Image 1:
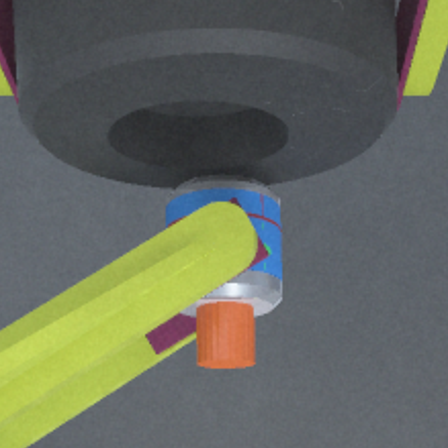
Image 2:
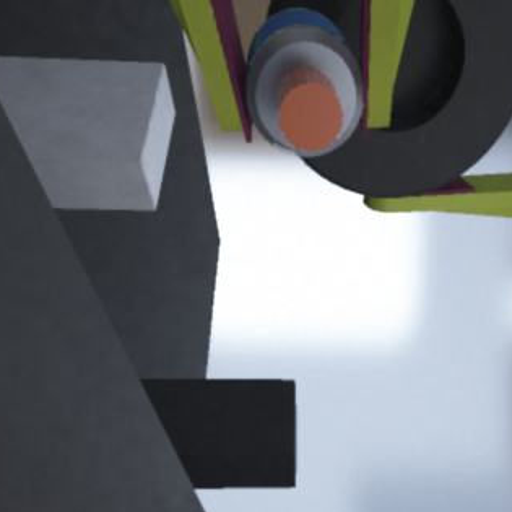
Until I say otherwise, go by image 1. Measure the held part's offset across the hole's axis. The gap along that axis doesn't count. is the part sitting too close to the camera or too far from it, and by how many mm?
too far from the camera, 23.2 mm
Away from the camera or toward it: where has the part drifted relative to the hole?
Away from it
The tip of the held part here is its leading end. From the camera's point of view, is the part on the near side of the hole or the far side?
The far side.
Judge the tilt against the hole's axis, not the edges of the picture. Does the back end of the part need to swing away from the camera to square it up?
Yes
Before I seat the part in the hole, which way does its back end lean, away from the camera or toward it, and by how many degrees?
Toward the camera, by 6 degrees.
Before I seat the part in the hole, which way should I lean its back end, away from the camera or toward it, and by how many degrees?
Away from the camera, by 6 degrees.
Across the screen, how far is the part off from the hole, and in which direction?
4.1 mm to the right
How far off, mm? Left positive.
-4.1 mm
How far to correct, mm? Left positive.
4.1 mm
